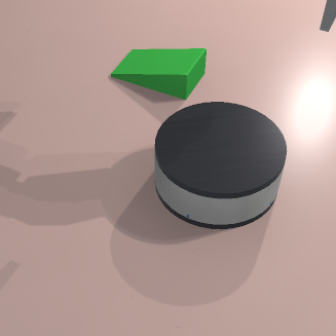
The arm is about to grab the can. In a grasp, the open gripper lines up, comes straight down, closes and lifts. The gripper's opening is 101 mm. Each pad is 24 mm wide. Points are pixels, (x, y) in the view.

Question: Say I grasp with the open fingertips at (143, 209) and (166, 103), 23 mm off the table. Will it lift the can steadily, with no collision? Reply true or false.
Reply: false
